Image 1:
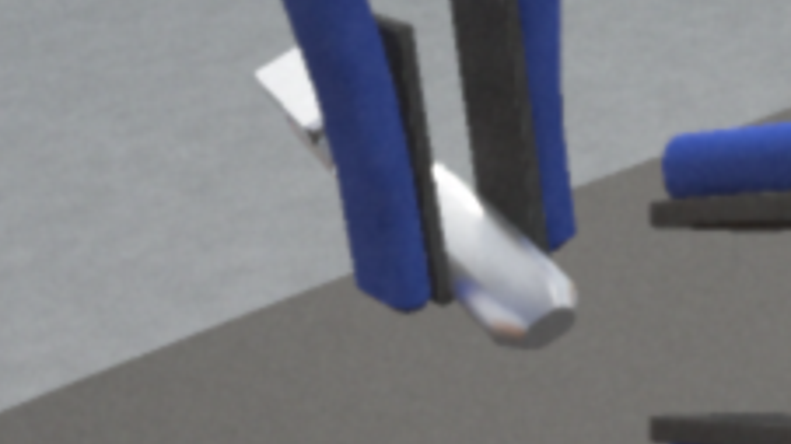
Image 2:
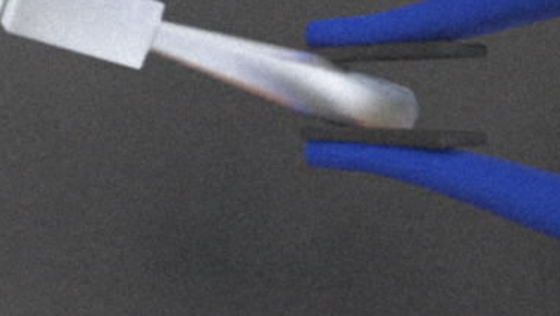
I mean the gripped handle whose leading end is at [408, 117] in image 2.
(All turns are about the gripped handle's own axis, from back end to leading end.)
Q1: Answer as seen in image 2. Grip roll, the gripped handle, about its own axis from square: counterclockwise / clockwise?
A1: clockwise
